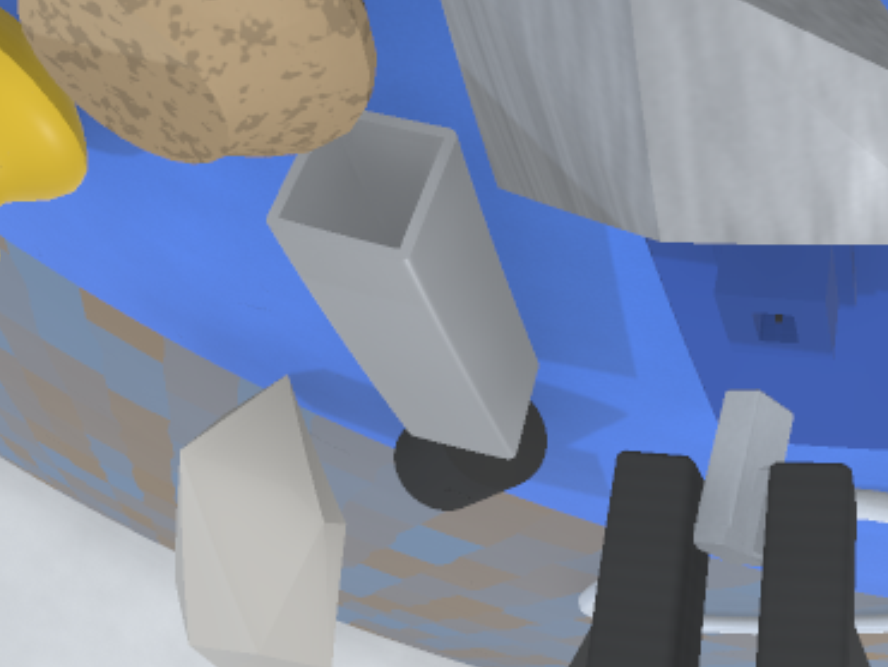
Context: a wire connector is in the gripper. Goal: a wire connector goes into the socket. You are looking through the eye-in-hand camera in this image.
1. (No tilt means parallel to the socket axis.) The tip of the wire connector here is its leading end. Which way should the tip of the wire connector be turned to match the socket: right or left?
Left
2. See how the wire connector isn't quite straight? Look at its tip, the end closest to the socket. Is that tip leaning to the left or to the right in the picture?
Right
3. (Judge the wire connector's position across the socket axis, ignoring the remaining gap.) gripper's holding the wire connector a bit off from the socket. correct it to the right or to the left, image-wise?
to the right
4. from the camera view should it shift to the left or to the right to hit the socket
to the right
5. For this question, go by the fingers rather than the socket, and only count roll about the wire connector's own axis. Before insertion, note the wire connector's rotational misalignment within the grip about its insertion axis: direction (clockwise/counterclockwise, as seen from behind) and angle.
Counterclockwise, 27°
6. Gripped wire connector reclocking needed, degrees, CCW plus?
-27°
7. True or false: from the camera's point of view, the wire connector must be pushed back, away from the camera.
True
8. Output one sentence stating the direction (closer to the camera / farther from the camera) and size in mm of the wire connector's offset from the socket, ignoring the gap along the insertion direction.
The wire connector is 3.0 mm closer to the camera.
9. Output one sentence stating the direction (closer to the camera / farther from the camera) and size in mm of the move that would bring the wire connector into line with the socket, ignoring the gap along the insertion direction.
Move it 3.0 mm farther from the camera.
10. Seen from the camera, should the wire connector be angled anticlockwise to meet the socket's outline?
No
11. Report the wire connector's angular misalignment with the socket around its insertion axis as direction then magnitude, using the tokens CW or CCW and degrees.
CCW 27
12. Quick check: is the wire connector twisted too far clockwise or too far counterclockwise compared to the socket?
counterclockwise
